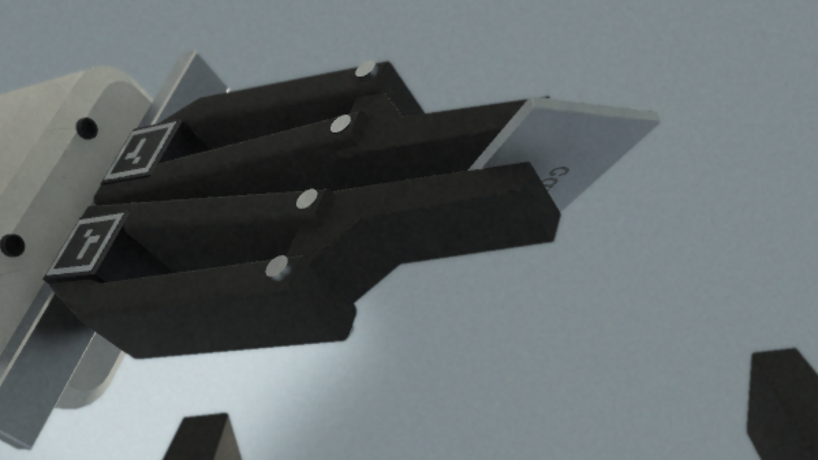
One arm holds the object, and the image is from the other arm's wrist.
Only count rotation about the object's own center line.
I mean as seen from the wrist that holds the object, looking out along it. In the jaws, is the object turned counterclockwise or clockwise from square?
Clockwise
